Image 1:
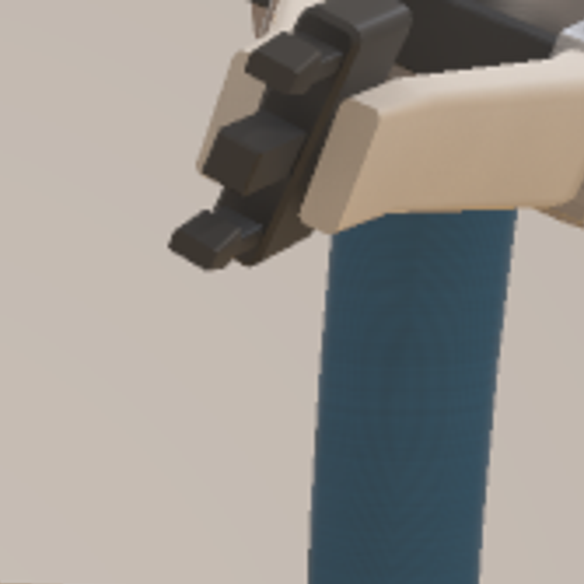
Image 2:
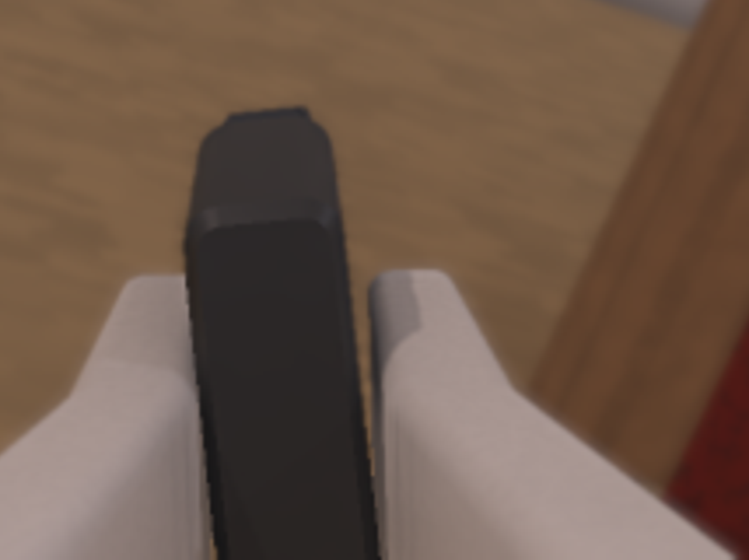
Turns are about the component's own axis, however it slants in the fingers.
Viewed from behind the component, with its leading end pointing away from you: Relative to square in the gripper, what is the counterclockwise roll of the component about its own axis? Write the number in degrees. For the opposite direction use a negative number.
+5
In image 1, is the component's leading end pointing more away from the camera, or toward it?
Toward
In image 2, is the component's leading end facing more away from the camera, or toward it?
Away
